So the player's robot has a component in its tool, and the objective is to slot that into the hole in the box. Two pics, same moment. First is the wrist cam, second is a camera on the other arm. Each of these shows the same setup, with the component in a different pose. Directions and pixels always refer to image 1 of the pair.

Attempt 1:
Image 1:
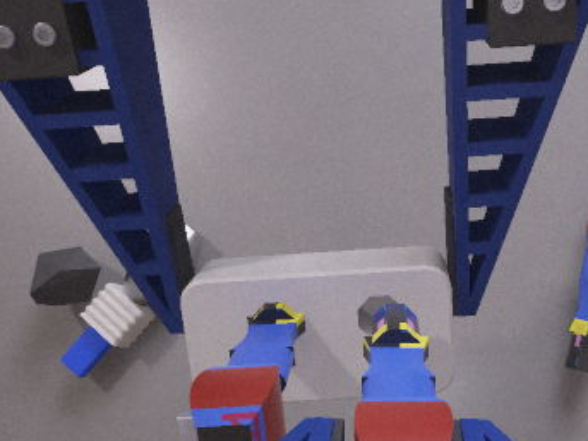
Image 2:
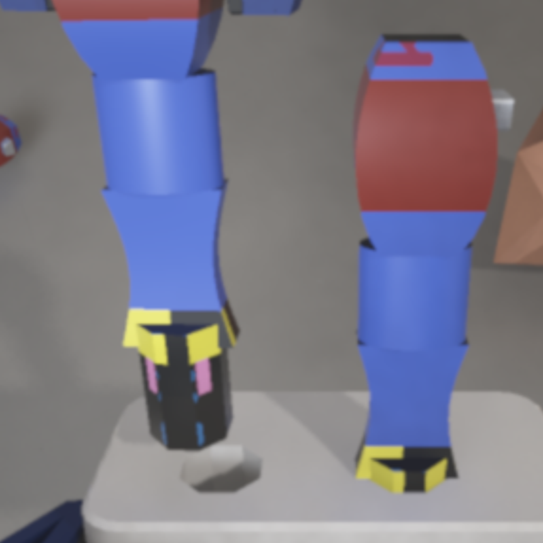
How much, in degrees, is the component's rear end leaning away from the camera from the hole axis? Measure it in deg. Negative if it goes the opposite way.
-1
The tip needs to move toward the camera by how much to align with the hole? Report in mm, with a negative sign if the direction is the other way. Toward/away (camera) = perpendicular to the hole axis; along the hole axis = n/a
-1.0
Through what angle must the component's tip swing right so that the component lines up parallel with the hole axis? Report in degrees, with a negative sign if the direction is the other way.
1

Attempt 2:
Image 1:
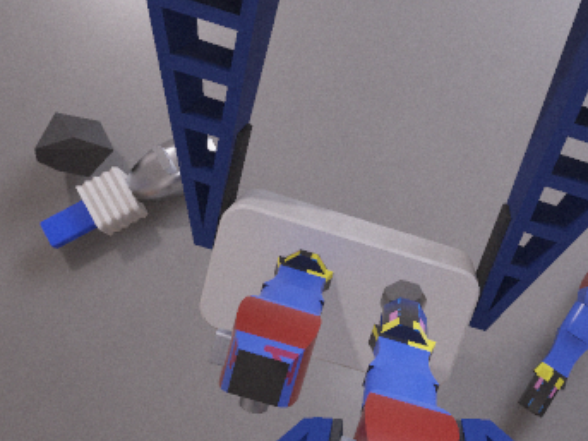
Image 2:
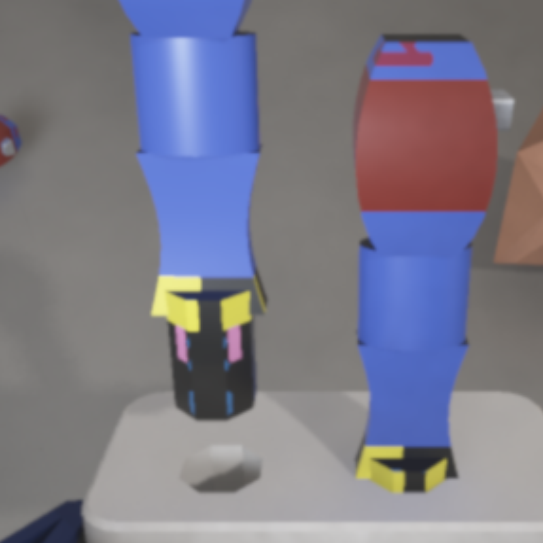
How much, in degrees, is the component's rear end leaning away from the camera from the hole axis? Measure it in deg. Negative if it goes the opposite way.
0
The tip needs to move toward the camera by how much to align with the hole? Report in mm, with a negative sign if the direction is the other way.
0.0
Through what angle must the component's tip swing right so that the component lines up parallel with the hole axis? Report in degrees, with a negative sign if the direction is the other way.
0

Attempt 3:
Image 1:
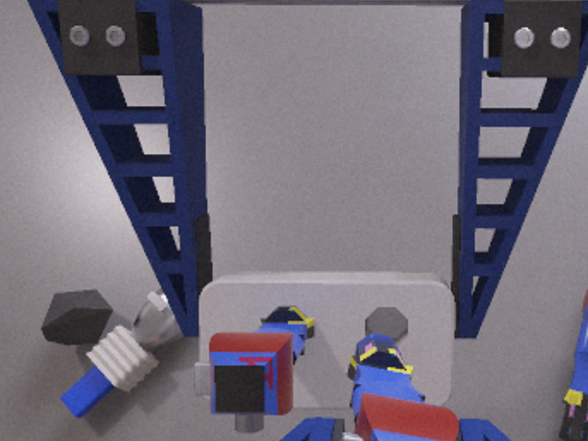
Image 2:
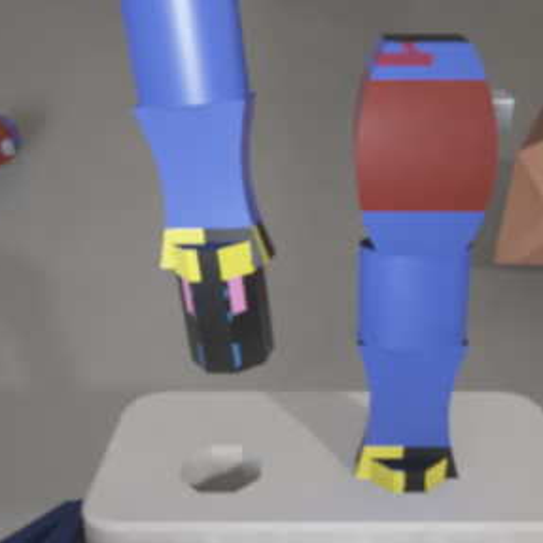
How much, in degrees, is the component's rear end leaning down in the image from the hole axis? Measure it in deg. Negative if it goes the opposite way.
2
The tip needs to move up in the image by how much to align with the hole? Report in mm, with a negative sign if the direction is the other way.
3.2
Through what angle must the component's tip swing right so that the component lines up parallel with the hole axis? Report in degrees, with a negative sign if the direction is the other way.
5

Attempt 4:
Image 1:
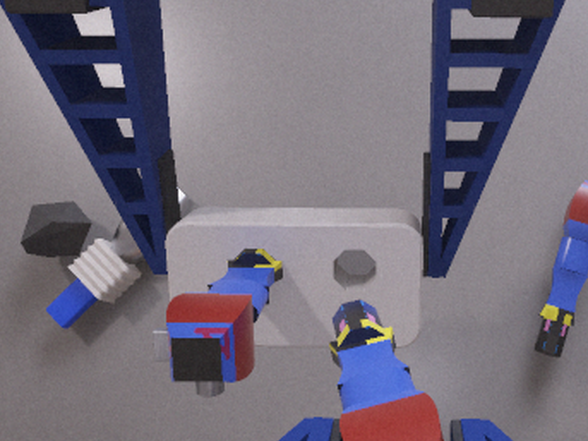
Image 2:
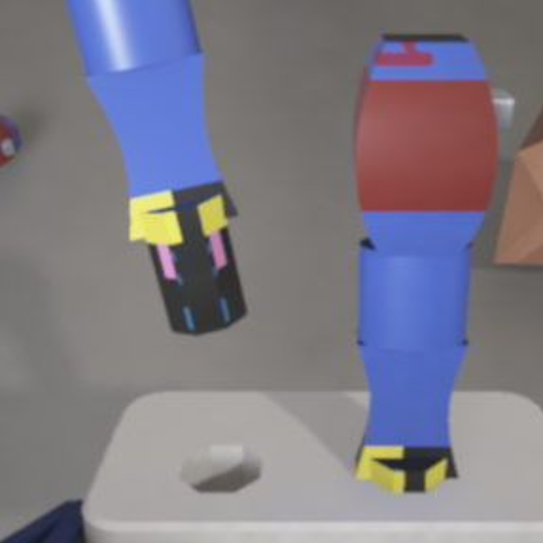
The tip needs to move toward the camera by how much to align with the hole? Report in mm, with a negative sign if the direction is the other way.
5.7
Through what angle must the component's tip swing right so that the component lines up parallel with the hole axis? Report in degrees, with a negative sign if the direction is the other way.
10

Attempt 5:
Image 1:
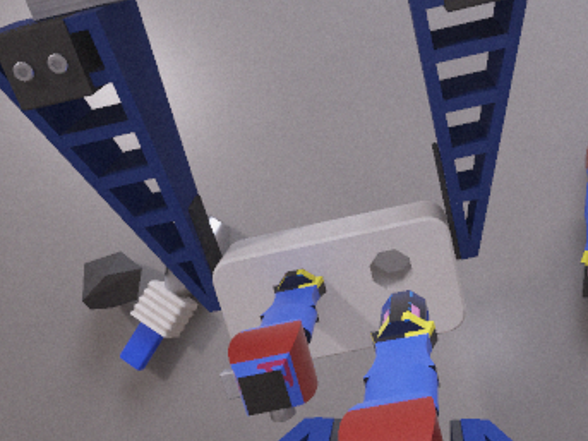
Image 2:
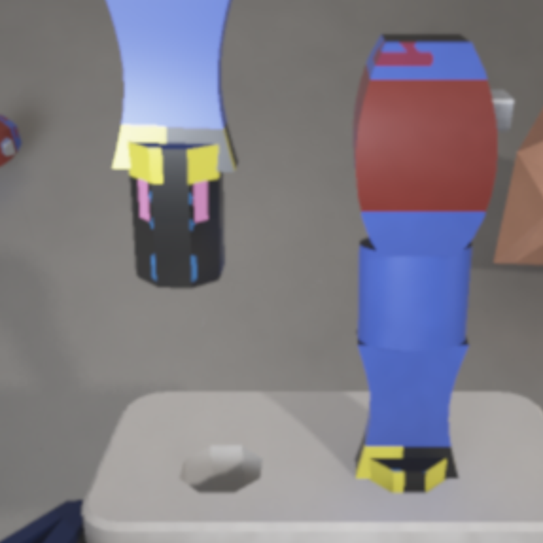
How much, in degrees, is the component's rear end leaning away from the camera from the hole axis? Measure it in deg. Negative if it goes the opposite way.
1
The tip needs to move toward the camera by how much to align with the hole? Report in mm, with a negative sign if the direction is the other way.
-0.2
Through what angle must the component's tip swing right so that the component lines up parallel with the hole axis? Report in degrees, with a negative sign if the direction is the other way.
-2

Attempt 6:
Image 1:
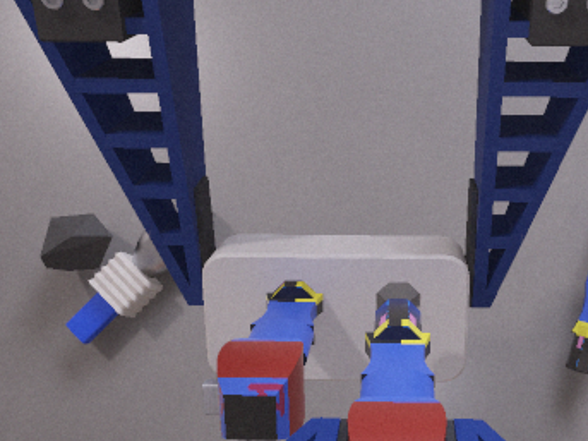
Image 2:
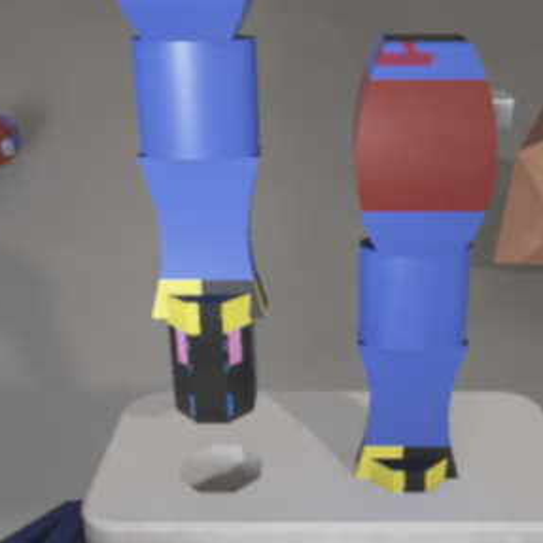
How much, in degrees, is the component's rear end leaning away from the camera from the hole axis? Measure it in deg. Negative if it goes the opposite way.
0
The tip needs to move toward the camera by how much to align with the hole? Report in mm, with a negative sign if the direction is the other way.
0.0
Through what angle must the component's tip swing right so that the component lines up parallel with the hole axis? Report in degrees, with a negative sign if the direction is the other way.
0
